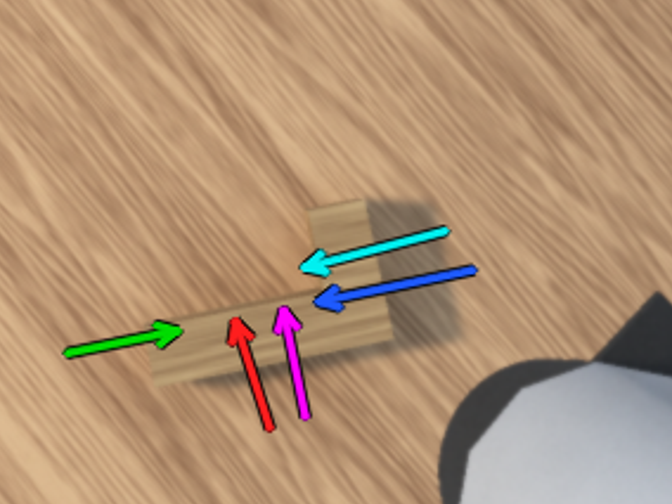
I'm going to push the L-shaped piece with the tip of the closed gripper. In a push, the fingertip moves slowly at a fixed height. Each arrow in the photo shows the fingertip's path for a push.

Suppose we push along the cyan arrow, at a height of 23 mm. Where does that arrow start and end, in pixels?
From [445, 231] to [305, 267]

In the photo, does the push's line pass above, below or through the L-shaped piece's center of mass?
Above it

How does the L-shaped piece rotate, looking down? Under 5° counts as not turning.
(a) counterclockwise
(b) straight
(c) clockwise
a
